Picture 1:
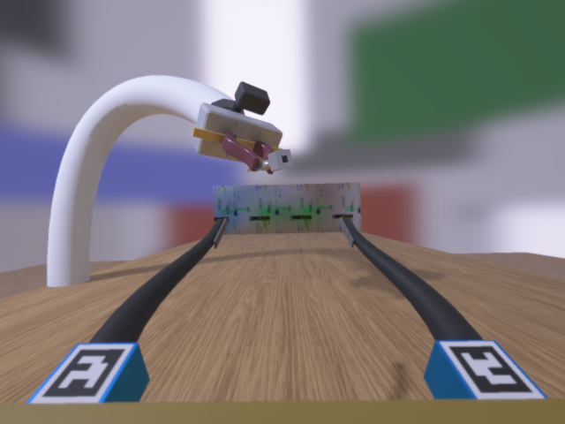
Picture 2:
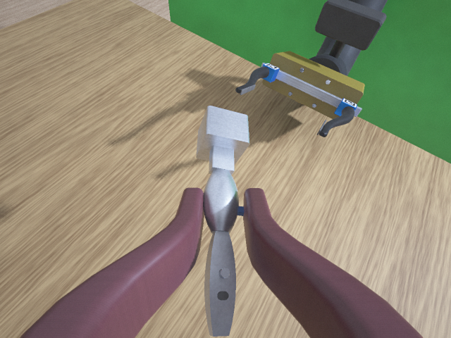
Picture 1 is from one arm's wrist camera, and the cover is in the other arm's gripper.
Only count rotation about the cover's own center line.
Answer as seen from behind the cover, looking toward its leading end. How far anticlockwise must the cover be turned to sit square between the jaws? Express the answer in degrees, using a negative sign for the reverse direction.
+19
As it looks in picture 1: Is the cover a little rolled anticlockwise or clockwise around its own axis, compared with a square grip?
anticlockwise
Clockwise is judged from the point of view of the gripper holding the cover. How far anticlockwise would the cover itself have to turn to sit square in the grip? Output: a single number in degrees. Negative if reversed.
+19
